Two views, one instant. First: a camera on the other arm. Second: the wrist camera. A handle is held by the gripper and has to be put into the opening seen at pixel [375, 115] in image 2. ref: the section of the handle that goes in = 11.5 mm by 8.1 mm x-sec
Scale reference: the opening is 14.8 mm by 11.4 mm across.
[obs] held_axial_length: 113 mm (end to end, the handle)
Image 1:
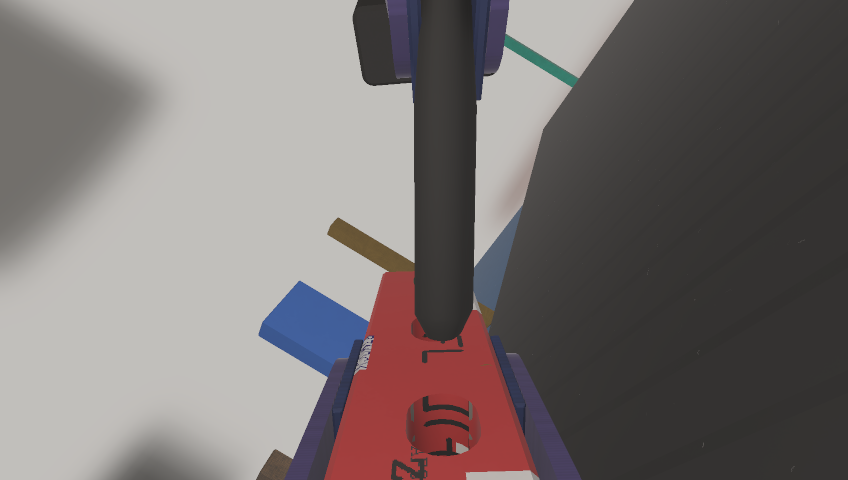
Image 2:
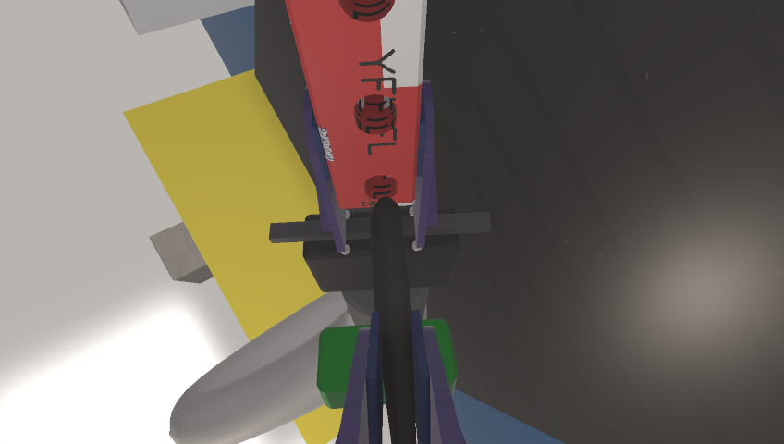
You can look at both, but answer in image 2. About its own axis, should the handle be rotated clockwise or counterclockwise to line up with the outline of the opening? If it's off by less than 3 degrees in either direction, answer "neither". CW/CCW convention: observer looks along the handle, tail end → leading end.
counterclockwise
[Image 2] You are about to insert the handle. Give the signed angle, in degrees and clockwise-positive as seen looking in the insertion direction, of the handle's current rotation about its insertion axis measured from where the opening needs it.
+29°
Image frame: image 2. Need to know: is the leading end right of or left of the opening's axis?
right
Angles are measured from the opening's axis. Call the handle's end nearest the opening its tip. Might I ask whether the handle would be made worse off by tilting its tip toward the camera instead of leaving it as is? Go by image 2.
No
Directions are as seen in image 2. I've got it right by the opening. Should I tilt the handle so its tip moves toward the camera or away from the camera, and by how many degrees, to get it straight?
Tip toward the camera, 5°
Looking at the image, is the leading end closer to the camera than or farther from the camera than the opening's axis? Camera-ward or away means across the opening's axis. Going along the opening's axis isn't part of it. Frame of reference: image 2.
farther
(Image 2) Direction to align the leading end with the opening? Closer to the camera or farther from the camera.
closer
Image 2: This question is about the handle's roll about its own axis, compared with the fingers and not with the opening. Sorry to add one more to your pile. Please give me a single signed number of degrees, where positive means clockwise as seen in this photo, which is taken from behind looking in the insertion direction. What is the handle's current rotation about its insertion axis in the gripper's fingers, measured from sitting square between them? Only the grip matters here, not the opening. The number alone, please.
29
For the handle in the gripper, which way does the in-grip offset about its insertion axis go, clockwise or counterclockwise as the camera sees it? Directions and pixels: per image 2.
clockwise
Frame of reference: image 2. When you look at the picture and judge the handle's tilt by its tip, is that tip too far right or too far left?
The tip is too far left.
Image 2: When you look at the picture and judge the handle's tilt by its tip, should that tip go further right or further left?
The tip should go further right.
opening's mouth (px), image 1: (435, 326)
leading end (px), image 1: (444, 333)
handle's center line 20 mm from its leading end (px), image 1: (445, 213)
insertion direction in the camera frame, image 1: [0.03, 0.97, 0.23]
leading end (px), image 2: (383, 203)
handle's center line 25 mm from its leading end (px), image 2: (389, 275)
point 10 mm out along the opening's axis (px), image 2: (376, 144)
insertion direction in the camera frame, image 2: [-0.05, -0.87, 0.49]
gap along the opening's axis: 11.1 mm
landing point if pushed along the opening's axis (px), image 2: (382, 174)
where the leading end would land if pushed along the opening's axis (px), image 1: (445, 392)
